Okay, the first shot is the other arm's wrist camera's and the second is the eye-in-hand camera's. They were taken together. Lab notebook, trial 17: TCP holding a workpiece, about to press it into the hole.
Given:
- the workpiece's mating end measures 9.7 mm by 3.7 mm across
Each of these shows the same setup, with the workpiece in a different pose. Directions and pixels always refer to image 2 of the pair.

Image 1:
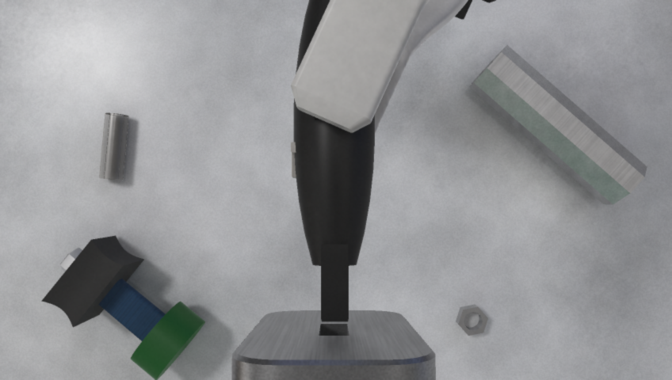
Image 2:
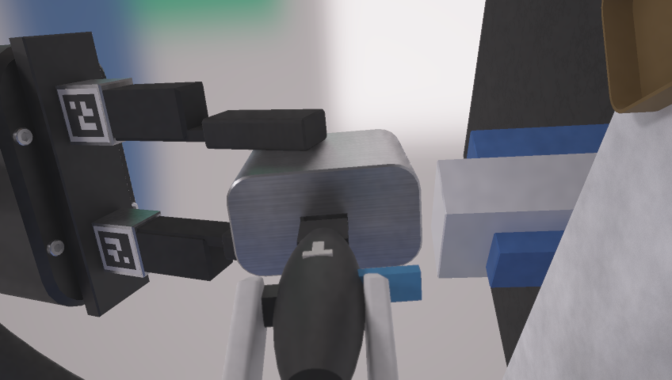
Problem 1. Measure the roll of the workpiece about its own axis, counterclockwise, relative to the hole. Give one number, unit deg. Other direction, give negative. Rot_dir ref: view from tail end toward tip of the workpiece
0
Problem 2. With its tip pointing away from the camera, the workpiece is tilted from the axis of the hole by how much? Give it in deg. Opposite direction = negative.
0
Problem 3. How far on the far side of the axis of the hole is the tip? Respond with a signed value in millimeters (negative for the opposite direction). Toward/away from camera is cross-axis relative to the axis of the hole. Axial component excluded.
0.1
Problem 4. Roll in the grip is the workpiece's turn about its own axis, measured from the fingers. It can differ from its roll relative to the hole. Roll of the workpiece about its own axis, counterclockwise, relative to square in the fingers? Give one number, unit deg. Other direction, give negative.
3
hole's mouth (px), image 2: (324, 223)
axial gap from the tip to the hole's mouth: 1.8 mm

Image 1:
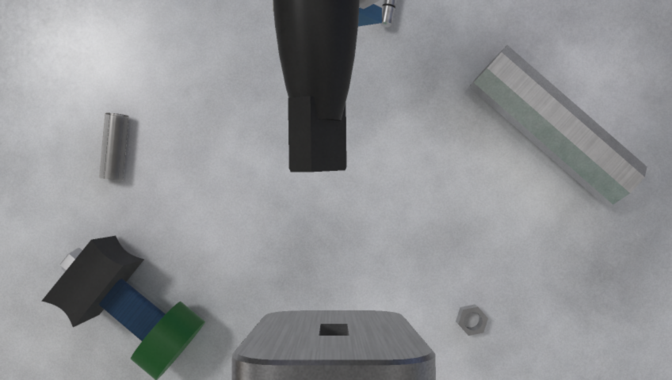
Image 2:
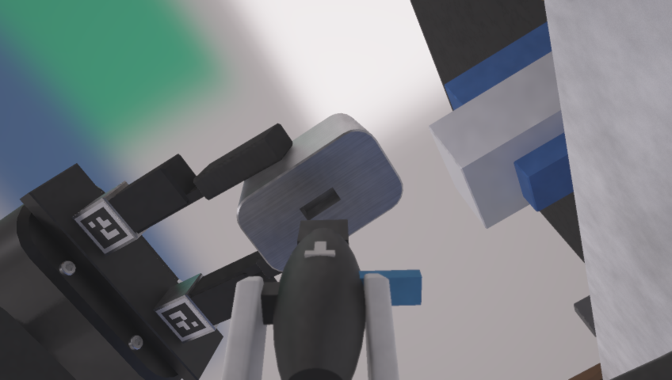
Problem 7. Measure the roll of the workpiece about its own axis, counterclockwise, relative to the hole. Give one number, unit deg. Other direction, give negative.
-31
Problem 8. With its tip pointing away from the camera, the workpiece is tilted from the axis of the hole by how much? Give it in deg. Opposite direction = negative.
-2
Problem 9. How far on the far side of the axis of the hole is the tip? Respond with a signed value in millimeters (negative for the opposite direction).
-2.0
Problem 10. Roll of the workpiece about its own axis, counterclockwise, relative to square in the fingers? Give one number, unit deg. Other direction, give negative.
0
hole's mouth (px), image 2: (320, 204)
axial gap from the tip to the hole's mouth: 22.5 mm

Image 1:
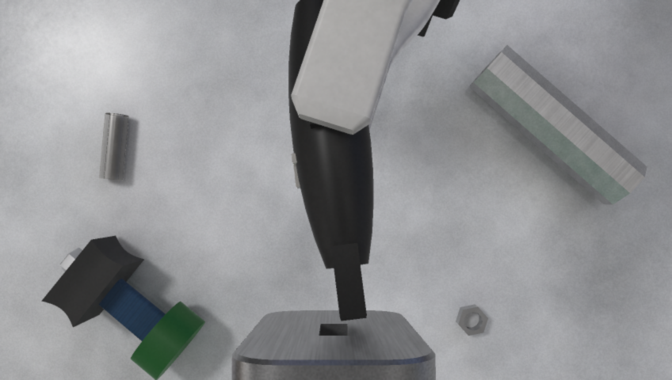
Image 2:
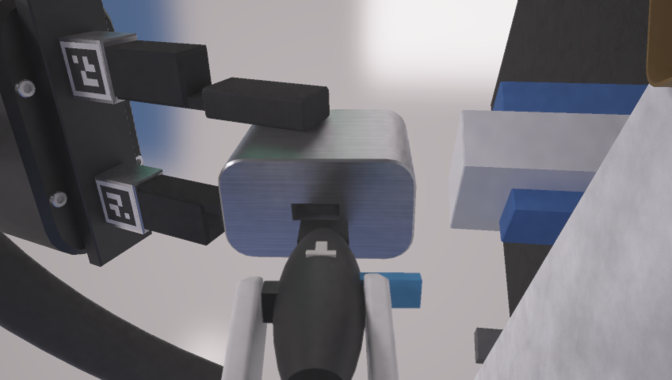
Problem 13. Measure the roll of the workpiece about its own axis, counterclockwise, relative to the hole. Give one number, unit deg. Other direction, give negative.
-2
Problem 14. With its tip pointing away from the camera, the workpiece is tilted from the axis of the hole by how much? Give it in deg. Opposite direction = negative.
7
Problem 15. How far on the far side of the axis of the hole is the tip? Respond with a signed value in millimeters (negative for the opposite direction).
2.4
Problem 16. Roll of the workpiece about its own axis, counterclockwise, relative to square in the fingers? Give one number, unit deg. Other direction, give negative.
-2
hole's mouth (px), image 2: (315, 212)
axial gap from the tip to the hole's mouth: 1.5 mm

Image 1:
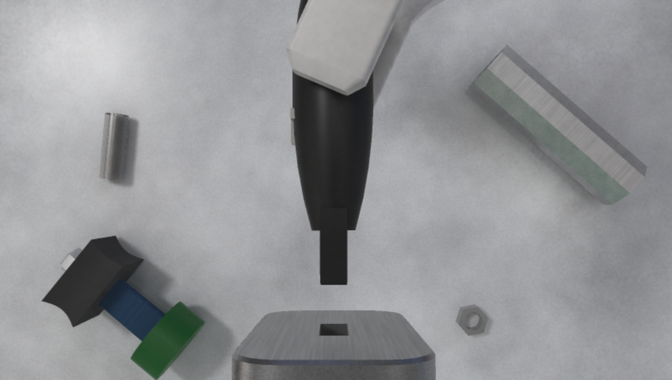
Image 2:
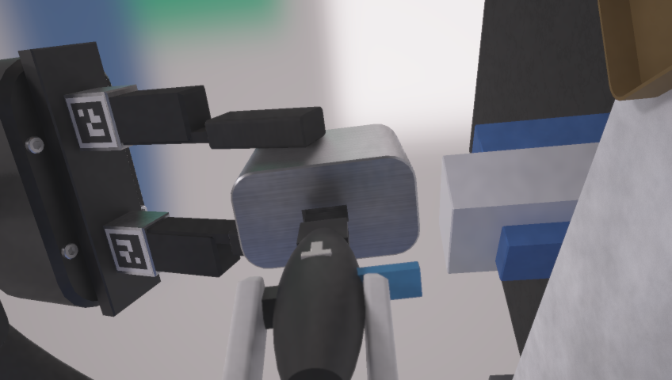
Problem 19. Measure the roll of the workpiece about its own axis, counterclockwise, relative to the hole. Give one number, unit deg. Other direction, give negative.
0
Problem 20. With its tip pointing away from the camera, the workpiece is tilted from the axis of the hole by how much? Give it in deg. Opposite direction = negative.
0
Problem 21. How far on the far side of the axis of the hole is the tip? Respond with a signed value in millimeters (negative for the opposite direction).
0.0
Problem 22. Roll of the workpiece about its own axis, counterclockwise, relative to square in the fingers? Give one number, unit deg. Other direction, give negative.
6
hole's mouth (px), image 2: (325, 215)
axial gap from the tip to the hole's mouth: 6.6 mm

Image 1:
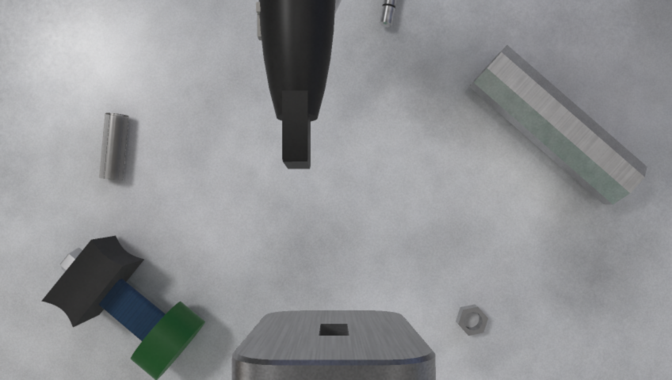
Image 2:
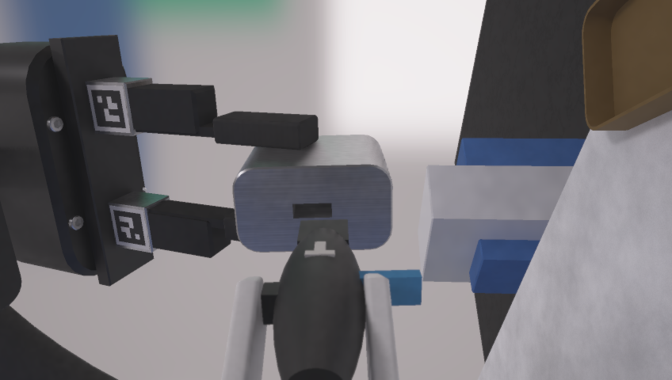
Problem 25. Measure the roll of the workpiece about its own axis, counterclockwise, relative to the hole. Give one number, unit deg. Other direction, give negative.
0
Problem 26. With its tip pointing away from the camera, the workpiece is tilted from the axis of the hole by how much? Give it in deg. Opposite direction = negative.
0
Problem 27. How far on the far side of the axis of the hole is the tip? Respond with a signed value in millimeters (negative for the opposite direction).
-5.9
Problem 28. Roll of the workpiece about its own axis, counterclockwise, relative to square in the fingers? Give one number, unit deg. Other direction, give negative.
0
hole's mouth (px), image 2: (312, 210)
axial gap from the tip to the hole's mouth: 23.8 mm

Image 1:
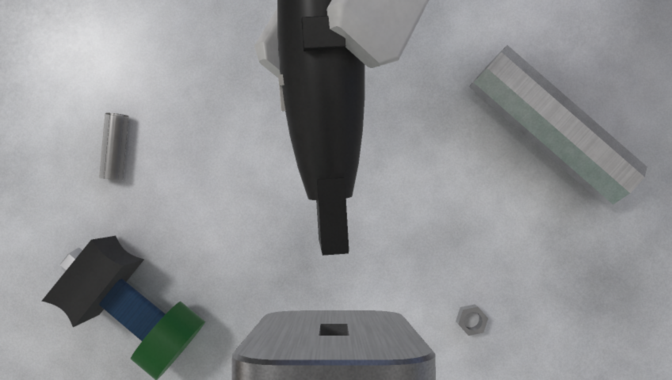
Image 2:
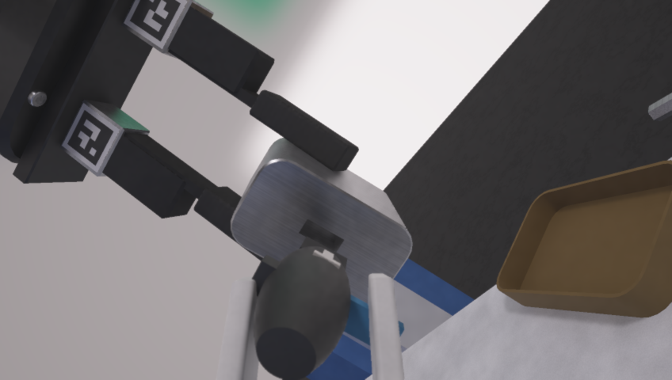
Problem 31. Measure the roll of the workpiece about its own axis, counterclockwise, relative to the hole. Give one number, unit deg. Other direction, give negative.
3
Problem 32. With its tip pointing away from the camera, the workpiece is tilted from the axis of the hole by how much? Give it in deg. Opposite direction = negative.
8
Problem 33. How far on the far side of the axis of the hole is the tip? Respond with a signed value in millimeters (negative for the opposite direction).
-0.1
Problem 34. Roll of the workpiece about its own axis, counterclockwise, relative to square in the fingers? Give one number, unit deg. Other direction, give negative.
-30
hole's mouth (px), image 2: (321, 236)
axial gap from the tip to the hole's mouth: 11.4 mm
